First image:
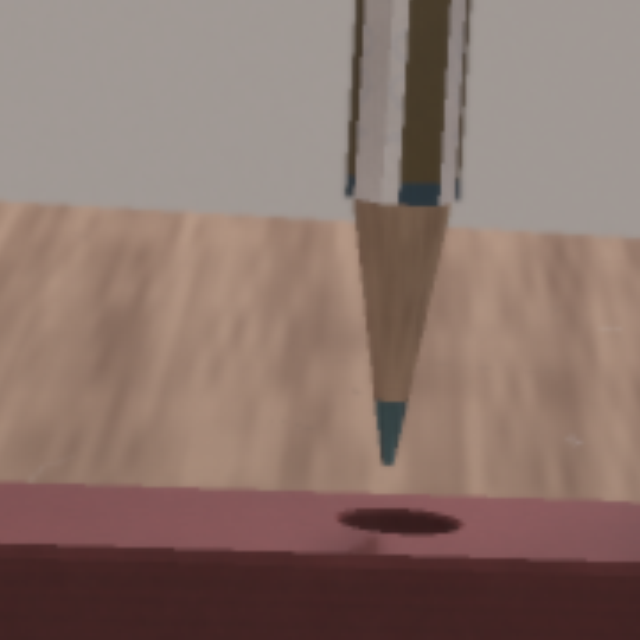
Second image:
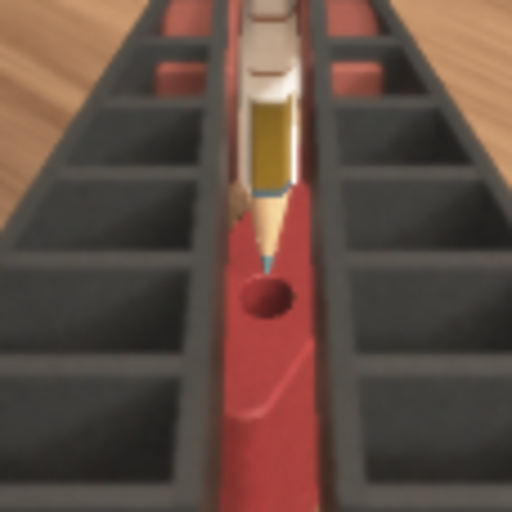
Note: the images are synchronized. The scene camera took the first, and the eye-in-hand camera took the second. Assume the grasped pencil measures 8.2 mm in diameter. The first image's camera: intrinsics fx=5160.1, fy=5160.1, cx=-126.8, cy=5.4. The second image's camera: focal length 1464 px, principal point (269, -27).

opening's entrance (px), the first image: (399, 521)
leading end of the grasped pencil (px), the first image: (387, 465)
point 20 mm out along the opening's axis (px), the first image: (414, 244)
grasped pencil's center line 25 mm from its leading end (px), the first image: (406, 116)
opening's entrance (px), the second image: (266, 296)
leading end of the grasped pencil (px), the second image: (266, 271)
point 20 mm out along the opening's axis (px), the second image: (265, 202)
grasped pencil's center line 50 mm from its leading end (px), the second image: (269, 13)
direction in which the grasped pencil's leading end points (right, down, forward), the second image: [-0.01, 0.81, 0.58]
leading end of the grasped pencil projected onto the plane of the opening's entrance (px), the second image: (266, 289)
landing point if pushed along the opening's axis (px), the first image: (384, 522)

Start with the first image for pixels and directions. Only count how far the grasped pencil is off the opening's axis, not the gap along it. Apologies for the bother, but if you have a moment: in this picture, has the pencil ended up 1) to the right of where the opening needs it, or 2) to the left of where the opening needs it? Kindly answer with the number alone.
2

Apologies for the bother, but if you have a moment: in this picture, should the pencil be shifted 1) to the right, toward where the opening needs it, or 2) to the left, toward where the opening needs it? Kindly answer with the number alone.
1

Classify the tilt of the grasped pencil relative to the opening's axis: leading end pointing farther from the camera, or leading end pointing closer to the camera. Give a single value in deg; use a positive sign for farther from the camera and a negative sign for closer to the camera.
-1
